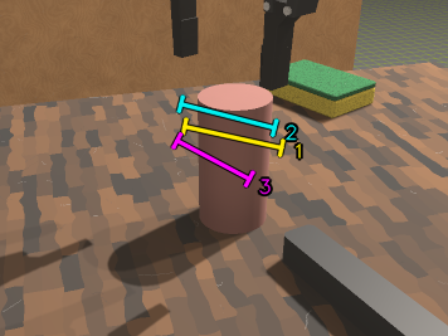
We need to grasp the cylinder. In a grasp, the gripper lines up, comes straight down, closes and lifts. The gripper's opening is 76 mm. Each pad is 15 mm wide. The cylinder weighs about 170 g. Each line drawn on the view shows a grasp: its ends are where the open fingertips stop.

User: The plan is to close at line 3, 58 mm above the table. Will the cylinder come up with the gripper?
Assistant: No
